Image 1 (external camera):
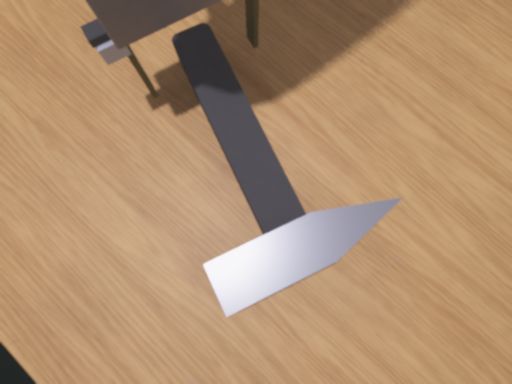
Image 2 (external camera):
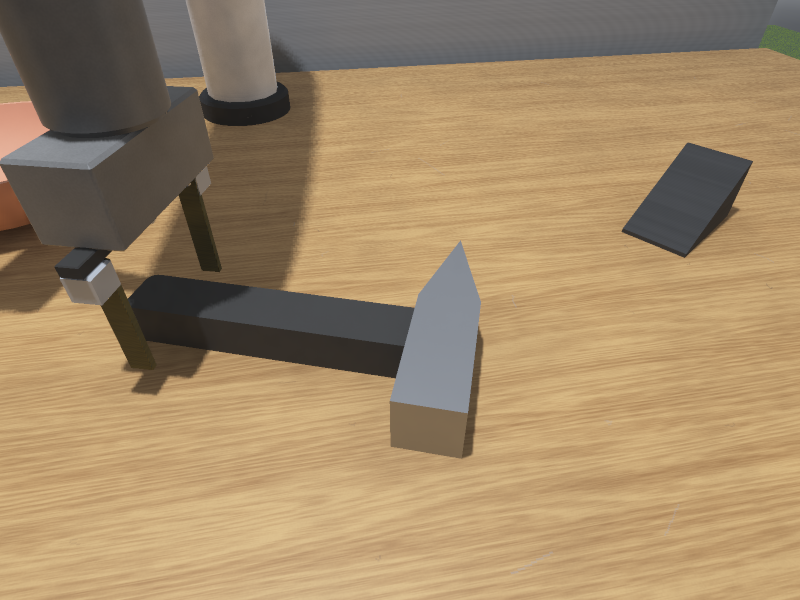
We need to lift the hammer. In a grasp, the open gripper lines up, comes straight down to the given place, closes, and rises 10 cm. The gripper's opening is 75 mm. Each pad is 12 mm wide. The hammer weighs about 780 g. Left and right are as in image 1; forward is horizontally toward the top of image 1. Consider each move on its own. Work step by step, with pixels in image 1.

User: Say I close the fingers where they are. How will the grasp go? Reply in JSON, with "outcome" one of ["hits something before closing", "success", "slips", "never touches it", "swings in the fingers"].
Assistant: Open fingertips: (155, 90) and (250, 43)
Their height above the table: 11 mm
Way in: clear.
The fingers overlap it by 13 mm from their tips.
Width at the pads: 28 mm
Once gripped, the pads press on it head-on.
Weight: about 780 g
Center of mass: (285, 241), 135 mm horizontally from the middle of where it's gripped
That's more twist than the pads can resist.
Answer: {"outcome": "swings in the fingers"}

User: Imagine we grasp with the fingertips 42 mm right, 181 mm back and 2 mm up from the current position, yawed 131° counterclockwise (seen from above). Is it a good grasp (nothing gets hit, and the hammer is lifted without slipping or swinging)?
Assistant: Open fingertips: (205, 318) and (324, 364)
Their height above the table: 13 mm
Way in: clear.
Between the pads: nothing. They close 3 mm to the side of it.
Answer: No
